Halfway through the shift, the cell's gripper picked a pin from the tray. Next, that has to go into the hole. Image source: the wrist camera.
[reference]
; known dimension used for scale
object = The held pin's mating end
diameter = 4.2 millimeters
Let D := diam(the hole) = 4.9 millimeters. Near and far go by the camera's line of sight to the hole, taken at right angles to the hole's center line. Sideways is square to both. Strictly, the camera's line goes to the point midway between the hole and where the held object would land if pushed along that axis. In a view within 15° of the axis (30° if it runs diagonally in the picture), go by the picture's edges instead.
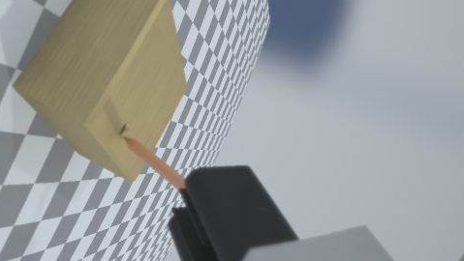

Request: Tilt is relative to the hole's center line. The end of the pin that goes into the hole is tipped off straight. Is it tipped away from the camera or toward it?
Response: away

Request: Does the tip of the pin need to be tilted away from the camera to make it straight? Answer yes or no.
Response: no

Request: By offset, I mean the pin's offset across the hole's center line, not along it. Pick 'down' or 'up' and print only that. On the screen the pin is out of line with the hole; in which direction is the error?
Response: down

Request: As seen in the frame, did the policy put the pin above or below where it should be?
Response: Below

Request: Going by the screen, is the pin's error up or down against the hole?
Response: The error is down on the screen.

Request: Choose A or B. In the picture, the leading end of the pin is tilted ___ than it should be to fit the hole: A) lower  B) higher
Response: B

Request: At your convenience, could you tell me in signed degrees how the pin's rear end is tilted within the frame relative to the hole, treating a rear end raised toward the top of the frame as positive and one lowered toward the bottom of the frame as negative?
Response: -9°

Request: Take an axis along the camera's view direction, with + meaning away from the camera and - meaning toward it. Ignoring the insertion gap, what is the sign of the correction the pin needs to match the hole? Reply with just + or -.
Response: -
